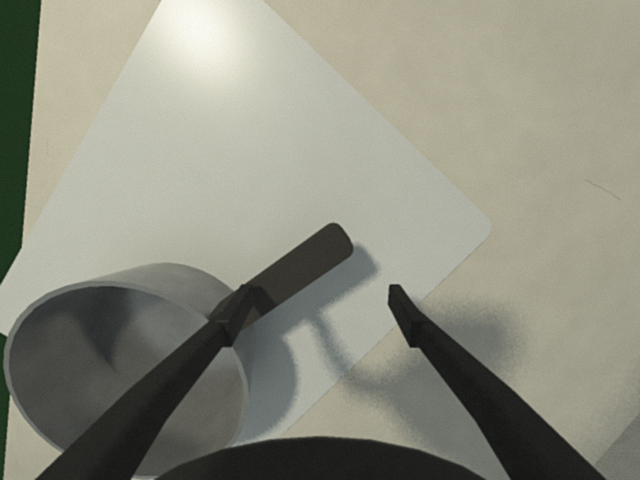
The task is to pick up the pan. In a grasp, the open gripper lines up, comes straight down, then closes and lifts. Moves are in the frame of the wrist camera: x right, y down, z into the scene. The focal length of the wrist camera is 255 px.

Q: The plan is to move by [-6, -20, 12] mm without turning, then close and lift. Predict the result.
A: It swings in the fingers, since they grip too far from its center of mass.

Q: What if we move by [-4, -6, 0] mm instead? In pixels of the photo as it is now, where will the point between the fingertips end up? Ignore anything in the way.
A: [314, 284]

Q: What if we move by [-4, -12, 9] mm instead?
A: [313, 272]

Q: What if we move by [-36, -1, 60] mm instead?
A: [277, 278]

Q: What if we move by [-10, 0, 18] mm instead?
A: [306, 288]
